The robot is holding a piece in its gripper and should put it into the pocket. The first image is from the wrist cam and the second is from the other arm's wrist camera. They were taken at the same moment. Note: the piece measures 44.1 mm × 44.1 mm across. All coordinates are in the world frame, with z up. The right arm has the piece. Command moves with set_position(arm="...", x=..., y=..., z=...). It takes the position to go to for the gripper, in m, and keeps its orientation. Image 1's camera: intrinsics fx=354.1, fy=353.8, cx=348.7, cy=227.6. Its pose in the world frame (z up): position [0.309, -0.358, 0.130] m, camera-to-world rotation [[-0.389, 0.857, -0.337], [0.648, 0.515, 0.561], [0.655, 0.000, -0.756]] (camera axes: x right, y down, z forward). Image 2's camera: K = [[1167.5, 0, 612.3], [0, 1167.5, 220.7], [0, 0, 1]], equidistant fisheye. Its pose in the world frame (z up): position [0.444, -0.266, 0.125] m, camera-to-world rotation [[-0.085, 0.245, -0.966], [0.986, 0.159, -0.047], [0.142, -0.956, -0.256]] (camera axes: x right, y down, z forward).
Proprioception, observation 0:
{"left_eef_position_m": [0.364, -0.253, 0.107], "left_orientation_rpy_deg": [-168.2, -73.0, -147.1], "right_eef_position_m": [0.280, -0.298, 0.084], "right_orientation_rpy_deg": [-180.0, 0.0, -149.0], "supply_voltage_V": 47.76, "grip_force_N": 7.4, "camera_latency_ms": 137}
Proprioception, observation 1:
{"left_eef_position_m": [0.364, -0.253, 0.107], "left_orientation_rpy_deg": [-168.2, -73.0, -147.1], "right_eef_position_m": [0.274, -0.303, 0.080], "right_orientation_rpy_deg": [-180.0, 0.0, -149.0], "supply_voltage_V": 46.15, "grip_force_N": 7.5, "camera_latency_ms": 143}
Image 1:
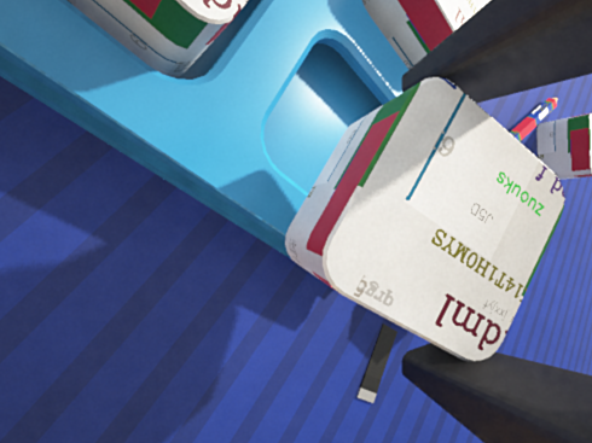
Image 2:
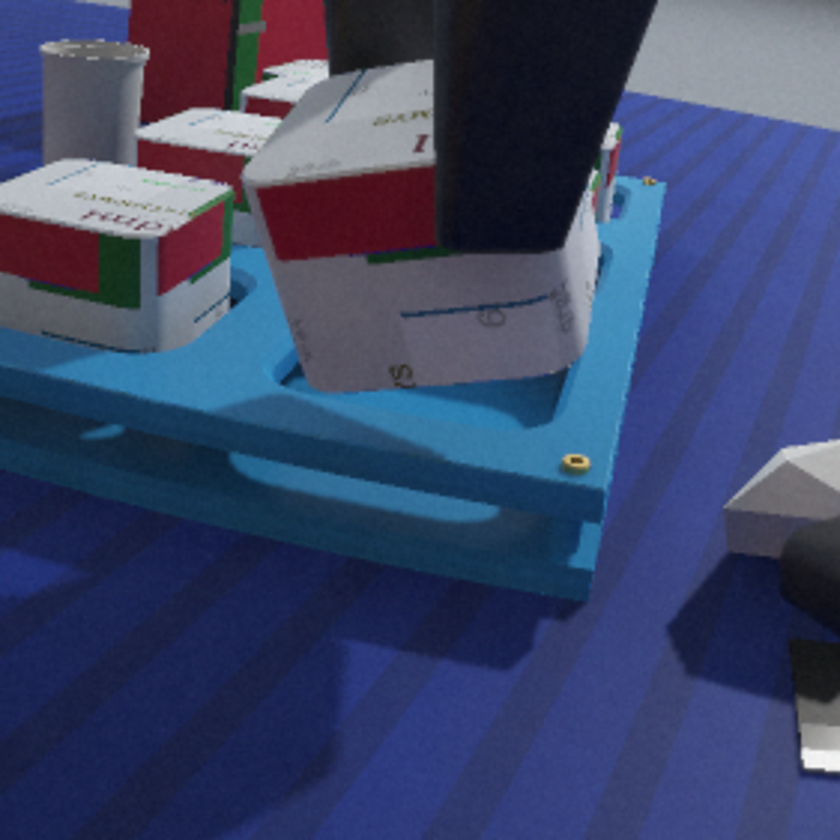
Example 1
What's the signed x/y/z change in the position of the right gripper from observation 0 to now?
[-0.006, -0.005, -0.004]
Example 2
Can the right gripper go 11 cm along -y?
set_position(arm="right", x=0.274, y=-0.413, z=0.080)
